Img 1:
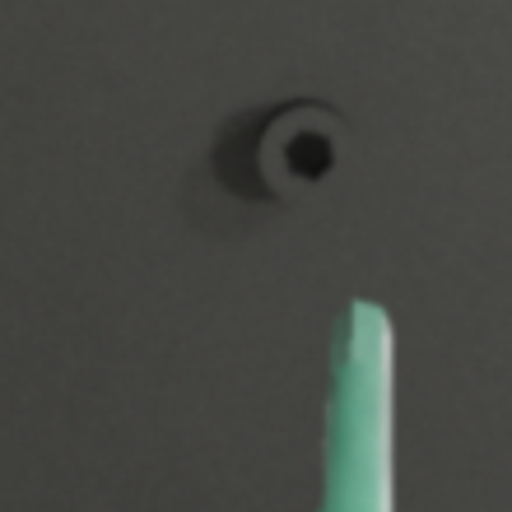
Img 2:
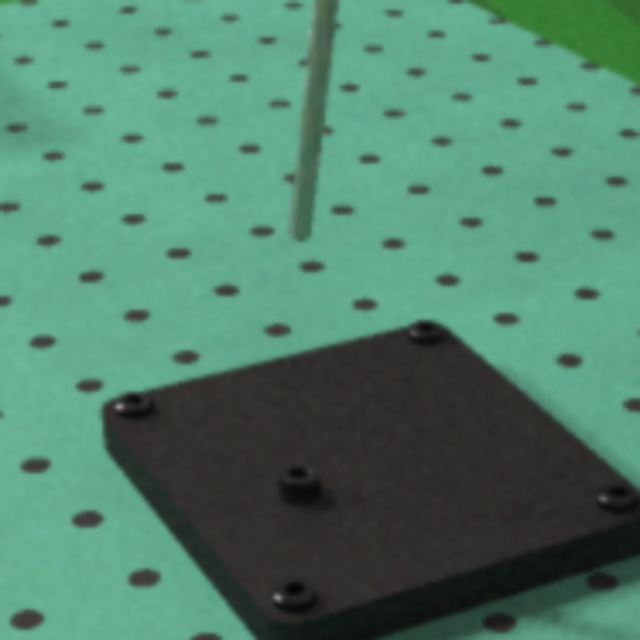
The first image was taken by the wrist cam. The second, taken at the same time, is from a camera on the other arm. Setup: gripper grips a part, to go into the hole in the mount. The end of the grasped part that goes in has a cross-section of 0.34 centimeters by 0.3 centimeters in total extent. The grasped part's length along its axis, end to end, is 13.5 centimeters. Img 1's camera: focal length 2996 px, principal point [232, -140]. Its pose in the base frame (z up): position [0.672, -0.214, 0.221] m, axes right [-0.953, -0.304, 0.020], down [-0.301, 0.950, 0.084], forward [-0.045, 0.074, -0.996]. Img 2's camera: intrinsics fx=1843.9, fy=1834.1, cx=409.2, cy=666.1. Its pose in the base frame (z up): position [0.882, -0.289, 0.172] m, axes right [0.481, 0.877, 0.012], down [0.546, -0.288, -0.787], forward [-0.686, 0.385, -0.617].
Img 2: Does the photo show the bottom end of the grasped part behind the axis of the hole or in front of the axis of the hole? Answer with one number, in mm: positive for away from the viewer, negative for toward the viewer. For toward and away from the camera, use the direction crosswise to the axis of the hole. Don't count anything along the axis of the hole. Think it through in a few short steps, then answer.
Tip at [298, 237], hole at [299, 472]
Gap along the axis ≈ 39.9 mm
Pushed straight in, it lands at [305, 463]
Its miss has a component of 8.7 px away from the viewer
Scale that way ≈ 3.26 px/mm
Offset = 8.7 / 3.26 = 2.7 mm
So: 2.7
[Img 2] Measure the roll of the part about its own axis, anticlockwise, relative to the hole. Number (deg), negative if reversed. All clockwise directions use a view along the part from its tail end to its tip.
2
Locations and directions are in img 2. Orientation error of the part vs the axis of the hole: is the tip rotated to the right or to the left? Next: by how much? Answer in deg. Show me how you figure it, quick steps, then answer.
Tip at [298, 237]
30 mm back along its center line: [322, 38]
If it were straight, that would be at [293, 38]
The difference has a component of 28.7 px to the right
At about 7.15 px/mm, that's 28.7 / 7.15 = 4.0 mm
Its tail end leans asin(4.0 / 30) = 8° that way, so its tip points to the left
So: left, 8 degrees
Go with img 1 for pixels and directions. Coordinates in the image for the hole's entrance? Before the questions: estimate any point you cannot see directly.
[308, 156]
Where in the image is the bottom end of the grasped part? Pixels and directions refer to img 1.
[361, 327]
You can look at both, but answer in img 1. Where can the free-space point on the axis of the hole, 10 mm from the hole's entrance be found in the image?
[315, 183]
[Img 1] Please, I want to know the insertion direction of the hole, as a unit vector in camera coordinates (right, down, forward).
[-0.02, -0.08, 1.00]
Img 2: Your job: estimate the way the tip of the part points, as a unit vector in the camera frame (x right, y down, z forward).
[-0.14, 0.80, 0.59]
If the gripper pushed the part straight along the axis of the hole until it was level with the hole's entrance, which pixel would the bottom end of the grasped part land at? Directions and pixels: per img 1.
[326, 191]
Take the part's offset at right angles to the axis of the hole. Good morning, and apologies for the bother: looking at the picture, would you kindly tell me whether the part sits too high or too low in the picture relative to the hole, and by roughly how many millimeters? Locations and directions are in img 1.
Too low, by 2.6 mm
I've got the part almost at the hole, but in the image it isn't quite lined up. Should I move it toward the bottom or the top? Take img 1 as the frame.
top
